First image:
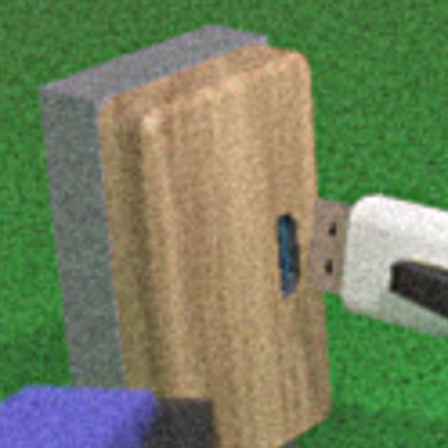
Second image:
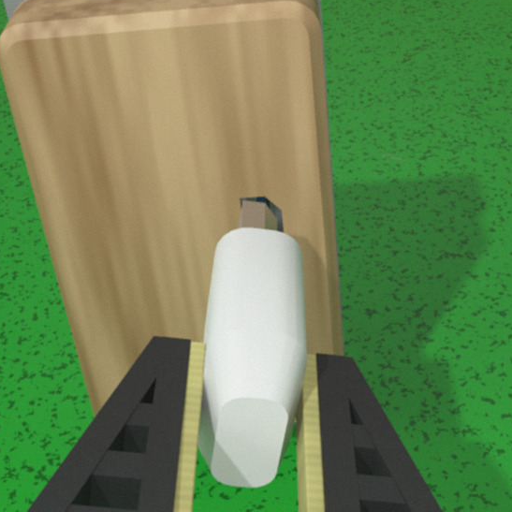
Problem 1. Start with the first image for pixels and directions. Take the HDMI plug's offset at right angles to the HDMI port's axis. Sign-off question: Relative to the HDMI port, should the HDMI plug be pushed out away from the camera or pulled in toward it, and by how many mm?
Out away from the camera, 3.1 mm
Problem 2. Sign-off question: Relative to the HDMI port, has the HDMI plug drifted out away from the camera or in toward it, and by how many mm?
In toward the camera, 3.1 mm
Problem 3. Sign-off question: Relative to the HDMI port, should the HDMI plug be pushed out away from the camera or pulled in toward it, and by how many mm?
Out away from the camera, 3.1 mm
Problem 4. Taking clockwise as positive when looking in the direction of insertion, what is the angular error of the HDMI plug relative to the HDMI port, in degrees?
13.6°
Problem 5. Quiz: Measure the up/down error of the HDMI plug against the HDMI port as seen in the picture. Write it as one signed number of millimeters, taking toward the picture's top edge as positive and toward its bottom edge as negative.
+3.5 mm
